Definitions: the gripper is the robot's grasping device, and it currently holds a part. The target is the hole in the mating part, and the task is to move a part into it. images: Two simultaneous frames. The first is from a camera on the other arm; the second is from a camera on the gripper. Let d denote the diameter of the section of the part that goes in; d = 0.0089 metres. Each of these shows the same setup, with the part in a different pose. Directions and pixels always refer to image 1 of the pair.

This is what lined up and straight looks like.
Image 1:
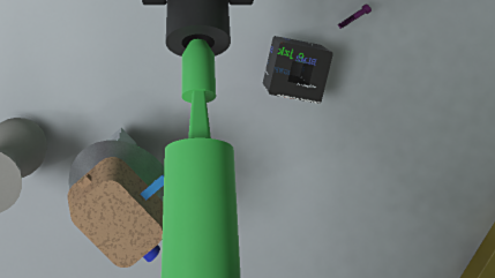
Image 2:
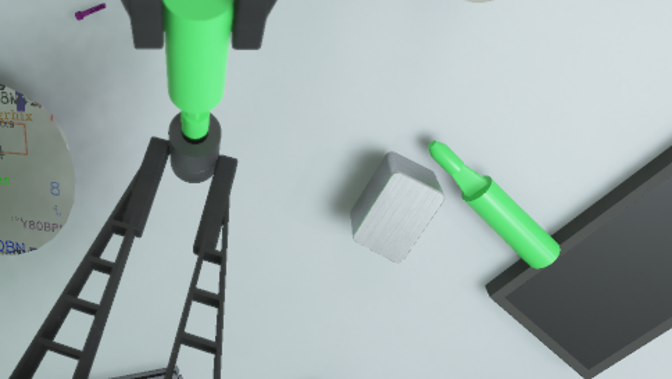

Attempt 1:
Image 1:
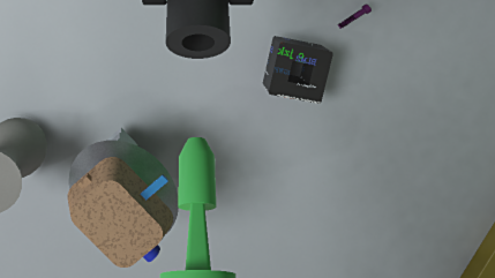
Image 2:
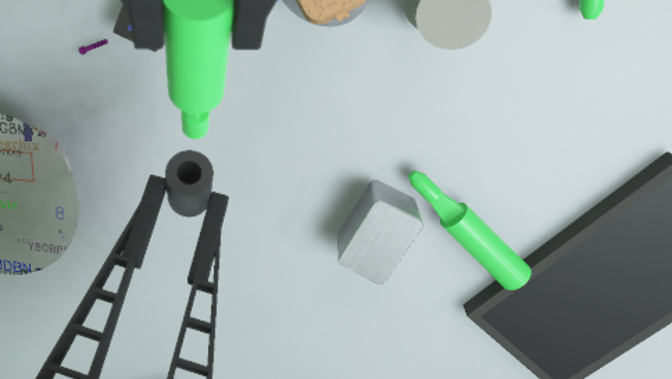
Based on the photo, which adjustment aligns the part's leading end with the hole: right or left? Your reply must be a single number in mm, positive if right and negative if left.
1

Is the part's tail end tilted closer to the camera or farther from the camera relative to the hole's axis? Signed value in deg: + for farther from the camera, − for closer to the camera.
0

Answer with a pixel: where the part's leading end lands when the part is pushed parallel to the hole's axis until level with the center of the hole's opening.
(195, 51)

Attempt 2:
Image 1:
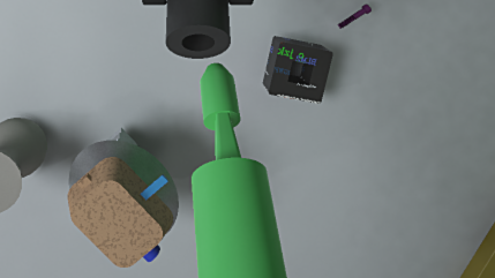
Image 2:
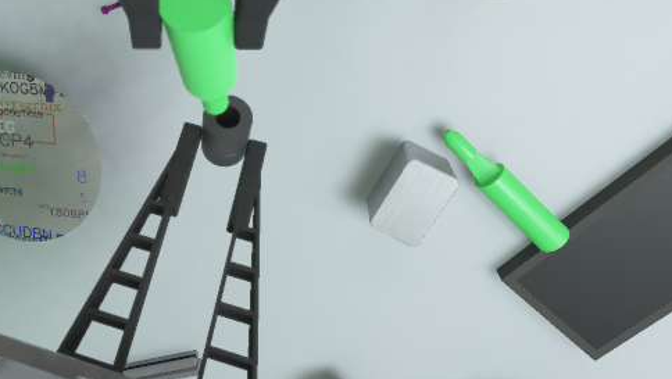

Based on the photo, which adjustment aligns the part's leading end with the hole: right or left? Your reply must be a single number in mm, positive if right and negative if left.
-4

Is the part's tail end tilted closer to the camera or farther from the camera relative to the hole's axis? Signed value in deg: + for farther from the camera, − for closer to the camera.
-10

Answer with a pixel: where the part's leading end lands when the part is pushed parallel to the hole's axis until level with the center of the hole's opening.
(214, 40)

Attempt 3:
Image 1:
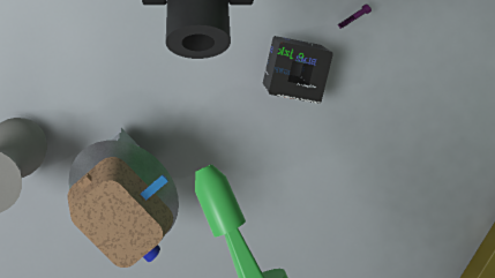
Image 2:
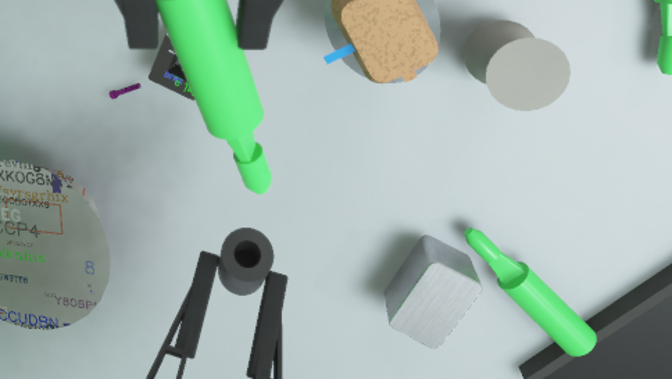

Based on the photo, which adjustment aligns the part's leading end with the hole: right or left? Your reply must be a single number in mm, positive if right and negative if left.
-1

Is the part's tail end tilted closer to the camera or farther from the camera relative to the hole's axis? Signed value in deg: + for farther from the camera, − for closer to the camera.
18

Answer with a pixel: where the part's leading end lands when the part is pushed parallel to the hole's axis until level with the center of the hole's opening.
(202, 64)
